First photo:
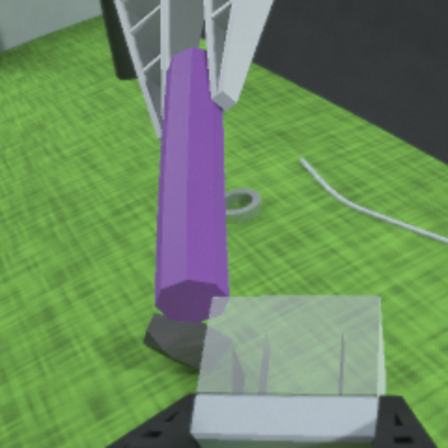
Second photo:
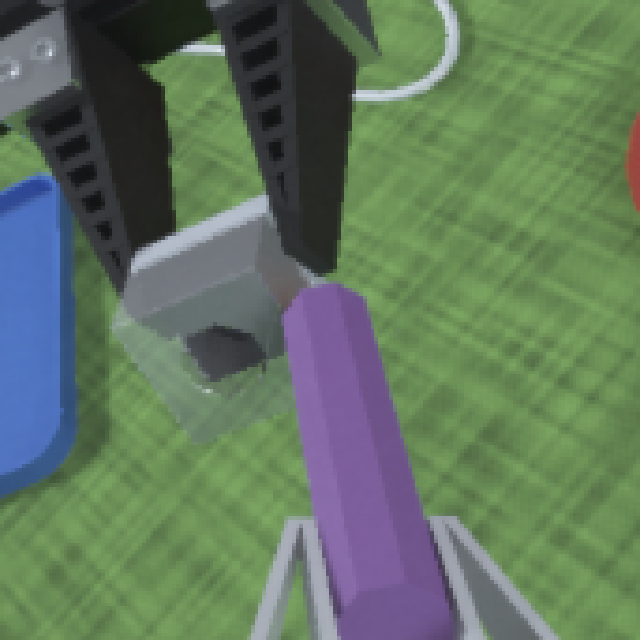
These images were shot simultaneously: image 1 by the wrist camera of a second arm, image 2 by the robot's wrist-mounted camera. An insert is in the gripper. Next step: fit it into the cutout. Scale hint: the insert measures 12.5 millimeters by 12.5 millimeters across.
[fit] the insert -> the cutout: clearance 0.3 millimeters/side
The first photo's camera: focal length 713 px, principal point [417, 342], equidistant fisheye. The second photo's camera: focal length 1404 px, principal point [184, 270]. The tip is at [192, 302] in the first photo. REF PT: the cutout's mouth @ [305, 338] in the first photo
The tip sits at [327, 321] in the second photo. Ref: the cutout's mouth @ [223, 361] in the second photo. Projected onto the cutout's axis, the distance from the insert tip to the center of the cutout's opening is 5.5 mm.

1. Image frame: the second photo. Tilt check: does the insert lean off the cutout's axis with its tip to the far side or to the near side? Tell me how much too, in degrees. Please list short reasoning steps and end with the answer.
Tip at [327, 321]
50 mm back along its center line: [372, 531]
If it were straight, that would be at [299, 560]
The difference has a component of 36.0 px to the near side
At about 6.26 px/mm, that's 36.0 / 6.26 = 5.8 mm
Its rear end leans asin(5.8 / 50) = 7° that way, so its tip points to the far side
Answer: 7° to the far side
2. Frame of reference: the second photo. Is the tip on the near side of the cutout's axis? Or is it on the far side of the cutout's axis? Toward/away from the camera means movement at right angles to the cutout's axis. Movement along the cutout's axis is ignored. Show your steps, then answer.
The second photo: tip at [327, 321], cutout at [223, 361]
The first photo: tip at [192, 302], cutout at [305, 338]
Let g be the gap along the axis, d the offset away from the second photo's camera, and s the offset to the right in the second photo
s ≈ 14.5 mm
In the second photo it looks -9.0 mm out along the axis: 0.6 g + 0.8 d - 0.04 s = -9.0
In the first photo it looks 4.4 mm out along the axis: 0.87 g - 0.34 d - 0.37 s = 4.4
Solving: g = 5.5 mm, d = -14.6 mm
Answer: Near side
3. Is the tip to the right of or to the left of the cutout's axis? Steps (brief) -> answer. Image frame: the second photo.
Tip at [327, 321], cutout at [223, 361]
Gap along the axis ≈ 5.5 mm
Pushed straight in, it lands at [329, 301]
Its miss has a component of 94.1 px right
Scale that way ≈ 6.48 px/mm
Offset = 94.1 / 6.48 = 14.5 mm
Answer: Right
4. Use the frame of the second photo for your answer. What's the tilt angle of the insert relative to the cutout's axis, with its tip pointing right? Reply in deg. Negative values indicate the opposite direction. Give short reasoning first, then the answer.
Tip at [327, 321]
50 mm back along its center line: [372, 531]
If it were straight, that would be at [299, 560]
The difference has a component of 65.4 px right
At about 8.56 px/mm, that's 65.4 / 8.56 = 7.6 mm
Its rear end leans asin(7.6 / 50) = 9° that way, so its tip points left
Answer: -9
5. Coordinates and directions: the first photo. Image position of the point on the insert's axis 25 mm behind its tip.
[191, 198]
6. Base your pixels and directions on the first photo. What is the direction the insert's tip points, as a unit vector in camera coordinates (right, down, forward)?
[0.19, 0.85, -0.49]
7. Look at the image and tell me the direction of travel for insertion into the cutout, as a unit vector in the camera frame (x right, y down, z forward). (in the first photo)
[0.00, 0.86, -0.50]
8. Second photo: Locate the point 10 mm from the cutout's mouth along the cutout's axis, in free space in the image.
[215, 400]
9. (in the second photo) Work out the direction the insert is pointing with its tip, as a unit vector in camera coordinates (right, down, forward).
[-0.02, -0.46, 0.89]
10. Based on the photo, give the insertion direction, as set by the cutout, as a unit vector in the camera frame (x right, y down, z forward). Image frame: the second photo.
[0.15, -0.54, 0.83]
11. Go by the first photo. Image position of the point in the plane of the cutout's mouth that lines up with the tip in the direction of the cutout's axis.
[186, 329]
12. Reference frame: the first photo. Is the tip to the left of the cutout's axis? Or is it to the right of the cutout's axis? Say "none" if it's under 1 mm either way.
Left
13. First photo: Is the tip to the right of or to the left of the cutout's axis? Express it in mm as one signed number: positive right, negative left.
-20.5
